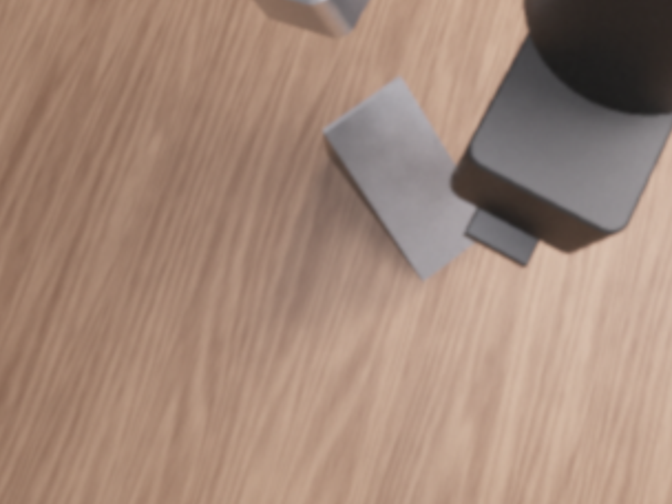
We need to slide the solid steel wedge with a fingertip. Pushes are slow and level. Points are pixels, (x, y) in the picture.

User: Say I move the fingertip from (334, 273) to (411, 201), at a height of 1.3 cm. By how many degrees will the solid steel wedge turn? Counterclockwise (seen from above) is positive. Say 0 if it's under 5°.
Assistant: 30
